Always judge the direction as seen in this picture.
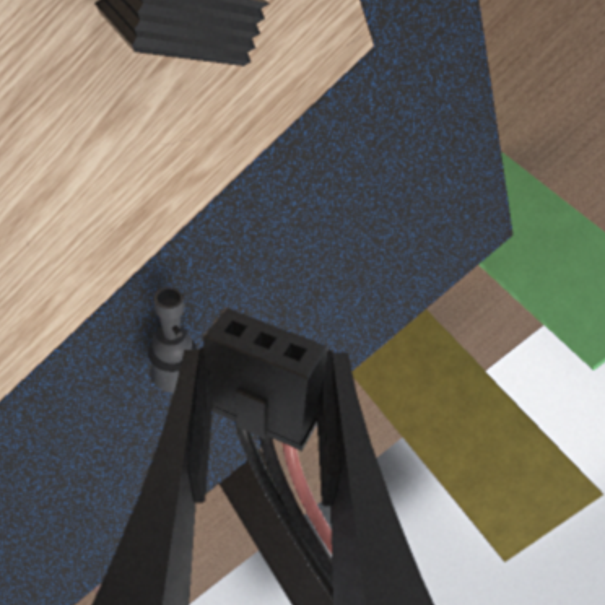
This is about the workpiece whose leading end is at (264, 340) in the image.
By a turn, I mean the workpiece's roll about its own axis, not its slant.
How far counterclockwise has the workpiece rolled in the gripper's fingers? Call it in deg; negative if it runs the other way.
-27.0
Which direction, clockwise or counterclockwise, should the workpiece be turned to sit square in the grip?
counterclockwise
